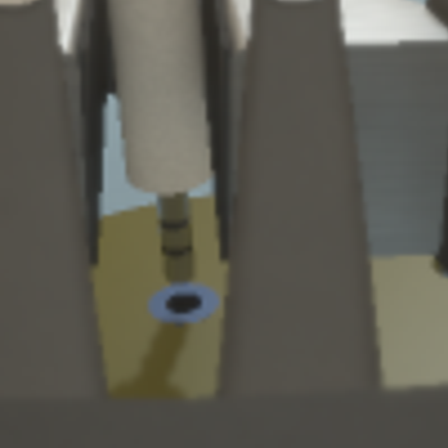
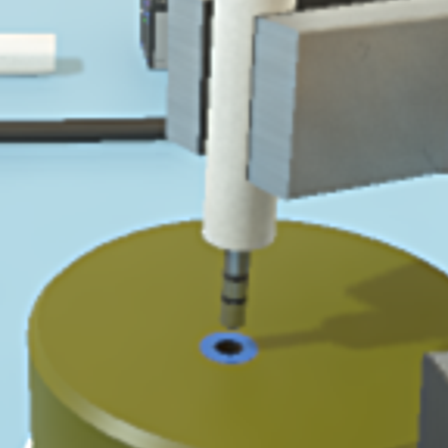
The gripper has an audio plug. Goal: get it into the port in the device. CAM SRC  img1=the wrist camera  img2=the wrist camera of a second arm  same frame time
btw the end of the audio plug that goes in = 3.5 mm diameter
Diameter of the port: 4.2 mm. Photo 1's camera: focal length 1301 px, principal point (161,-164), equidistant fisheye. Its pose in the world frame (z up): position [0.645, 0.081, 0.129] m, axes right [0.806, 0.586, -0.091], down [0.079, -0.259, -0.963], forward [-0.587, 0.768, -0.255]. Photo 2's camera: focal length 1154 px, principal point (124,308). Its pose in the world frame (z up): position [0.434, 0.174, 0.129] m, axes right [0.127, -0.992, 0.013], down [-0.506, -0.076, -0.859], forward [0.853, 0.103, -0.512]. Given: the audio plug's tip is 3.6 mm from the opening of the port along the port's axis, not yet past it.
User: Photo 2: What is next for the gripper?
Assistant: It's lined up and straight, so slide it straight in.
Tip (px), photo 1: (180,279)
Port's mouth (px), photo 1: (183,303)
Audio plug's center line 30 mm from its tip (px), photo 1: (156,35)
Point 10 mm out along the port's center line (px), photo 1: (176,229)
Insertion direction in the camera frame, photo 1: [0.09, 0.96, 0.26]
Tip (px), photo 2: (232,325)
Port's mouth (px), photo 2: (228,347)
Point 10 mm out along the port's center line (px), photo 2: (233,284)
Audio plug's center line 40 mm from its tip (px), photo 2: (252,39)
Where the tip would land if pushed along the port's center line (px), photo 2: (230,347)
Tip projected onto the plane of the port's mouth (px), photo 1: (183,304)

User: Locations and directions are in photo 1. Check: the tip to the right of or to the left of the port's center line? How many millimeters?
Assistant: 0.0 mm
